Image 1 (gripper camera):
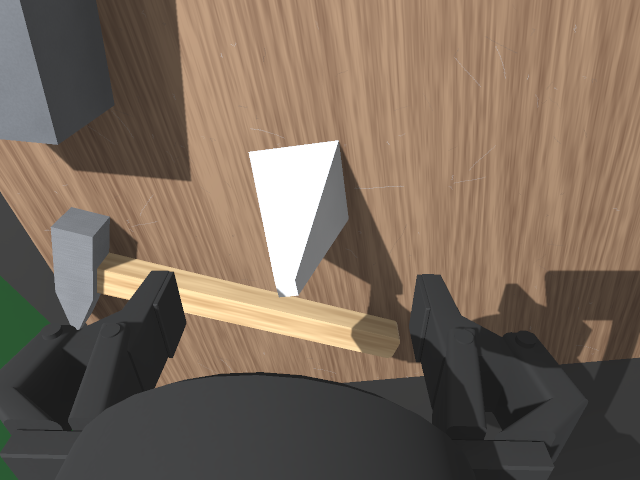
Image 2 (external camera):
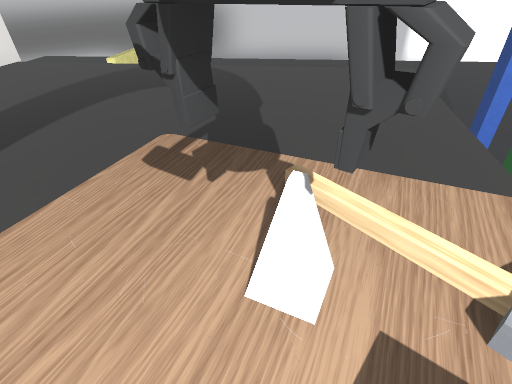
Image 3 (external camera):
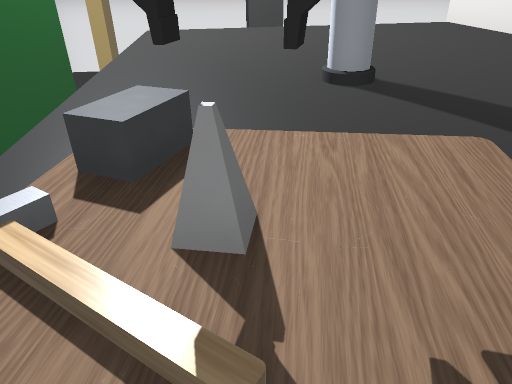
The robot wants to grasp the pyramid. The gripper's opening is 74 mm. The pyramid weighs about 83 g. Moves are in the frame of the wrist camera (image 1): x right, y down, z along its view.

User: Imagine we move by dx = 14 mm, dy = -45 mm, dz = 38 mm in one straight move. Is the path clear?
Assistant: Yes
